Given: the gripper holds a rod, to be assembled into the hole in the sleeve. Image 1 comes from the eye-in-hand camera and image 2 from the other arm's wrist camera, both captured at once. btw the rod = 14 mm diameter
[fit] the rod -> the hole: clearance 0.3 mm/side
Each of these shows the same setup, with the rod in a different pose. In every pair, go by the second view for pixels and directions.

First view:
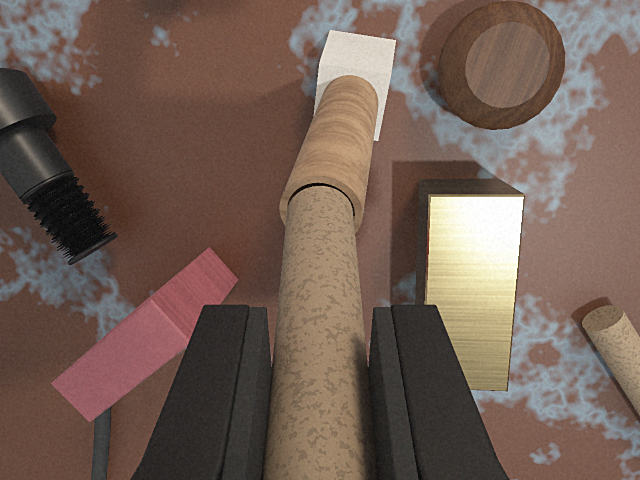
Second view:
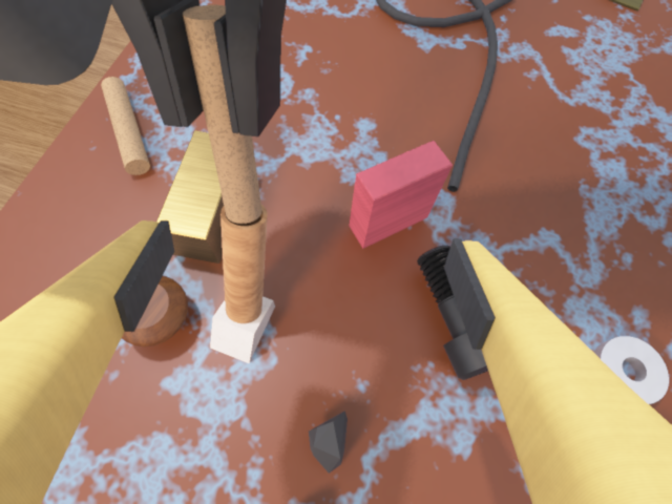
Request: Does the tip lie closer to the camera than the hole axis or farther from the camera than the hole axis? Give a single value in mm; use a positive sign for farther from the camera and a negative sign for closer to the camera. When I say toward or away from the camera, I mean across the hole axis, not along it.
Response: -0.2
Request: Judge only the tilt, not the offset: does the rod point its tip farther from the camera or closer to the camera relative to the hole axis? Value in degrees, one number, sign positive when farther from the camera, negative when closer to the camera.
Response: -2.8
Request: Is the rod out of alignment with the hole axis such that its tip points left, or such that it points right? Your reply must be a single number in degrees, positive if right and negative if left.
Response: 7.9
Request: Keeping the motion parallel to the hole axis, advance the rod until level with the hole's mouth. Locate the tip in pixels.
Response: (244,213)

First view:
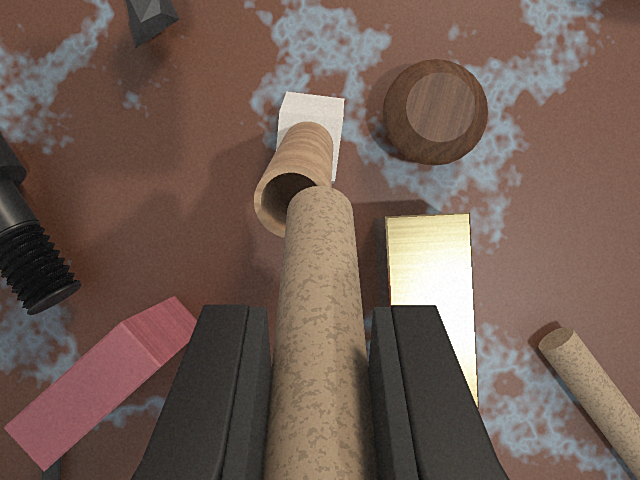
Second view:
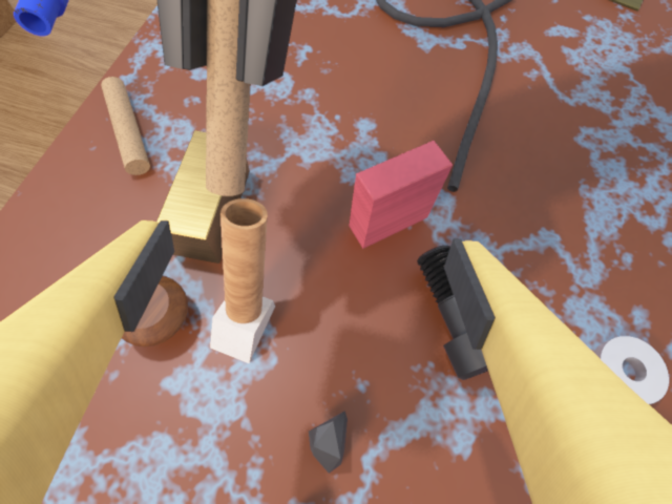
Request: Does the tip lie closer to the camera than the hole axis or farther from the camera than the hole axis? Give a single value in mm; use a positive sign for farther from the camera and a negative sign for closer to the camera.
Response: 1.5
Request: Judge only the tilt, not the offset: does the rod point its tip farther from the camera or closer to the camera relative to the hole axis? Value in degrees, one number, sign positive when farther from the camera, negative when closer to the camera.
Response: -13.6
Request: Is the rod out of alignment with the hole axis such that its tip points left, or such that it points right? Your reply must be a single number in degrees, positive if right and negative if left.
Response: -3.3
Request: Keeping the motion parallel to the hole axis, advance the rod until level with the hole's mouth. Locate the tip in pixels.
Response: (226,210)

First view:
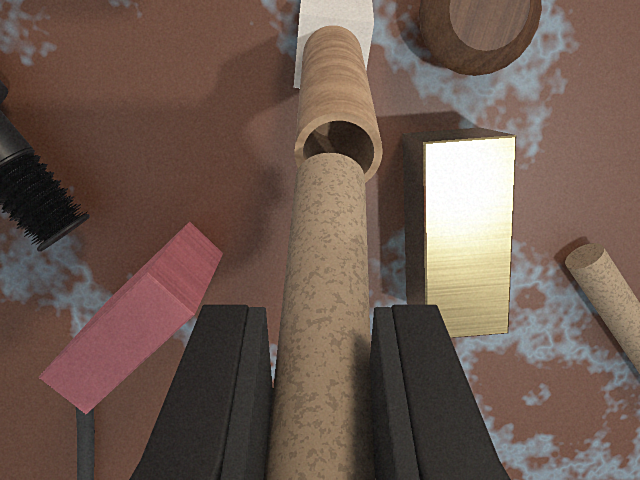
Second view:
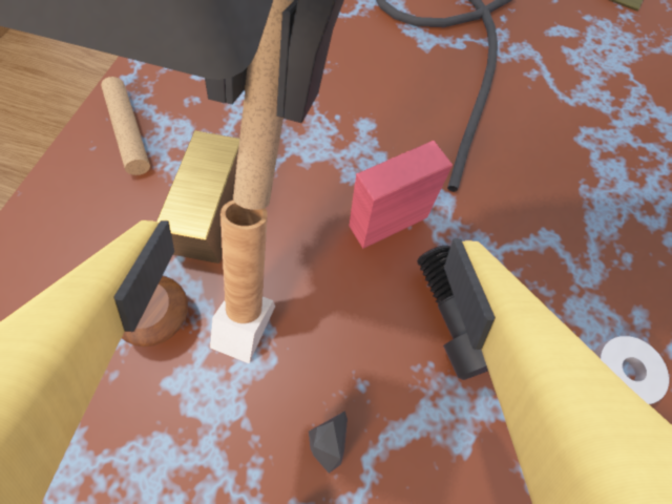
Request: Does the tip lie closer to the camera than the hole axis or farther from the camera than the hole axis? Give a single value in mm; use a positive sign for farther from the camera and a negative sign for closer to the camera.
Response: 2.6
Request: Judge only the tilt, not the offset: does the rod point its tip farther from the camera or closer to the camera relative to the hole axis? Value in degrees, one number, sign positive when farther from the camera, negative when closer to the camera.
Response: -9.3
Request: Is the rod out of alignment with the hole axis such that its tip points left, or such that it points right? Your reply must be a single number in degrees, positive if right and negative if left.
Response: -5.6
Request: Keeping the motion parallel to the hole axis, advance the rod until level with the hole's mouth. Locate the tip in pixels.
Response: (251,209)

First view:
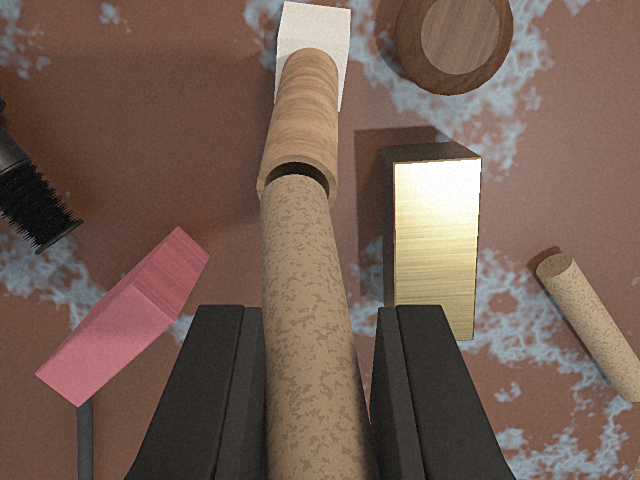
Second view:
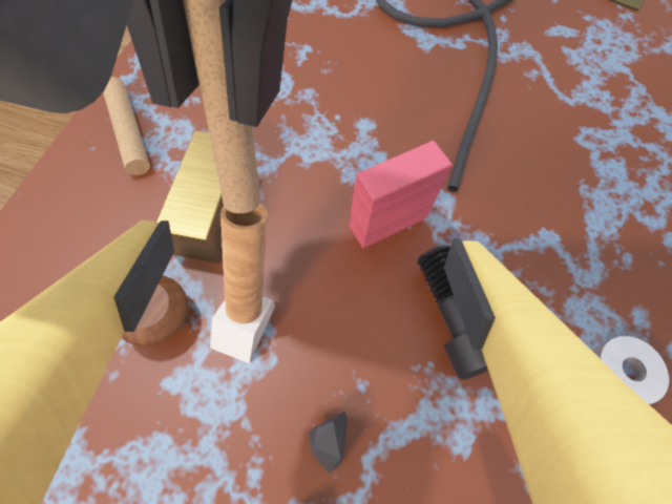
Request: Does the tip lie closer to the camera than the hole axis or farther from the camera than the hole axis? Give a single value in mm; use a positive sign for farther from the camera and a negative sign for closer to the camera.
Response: -2.1
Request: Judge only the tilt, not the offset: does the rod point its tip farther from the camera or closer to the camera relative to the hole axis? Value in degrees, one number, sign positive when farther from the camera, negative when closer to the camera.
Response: -2.5
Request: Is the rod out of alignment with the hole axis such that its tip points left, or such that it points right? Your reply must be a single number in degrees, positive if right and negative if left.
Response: 7.1
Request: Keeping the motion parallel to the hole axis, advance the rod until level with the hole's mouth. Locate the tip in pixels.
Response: (242,217)
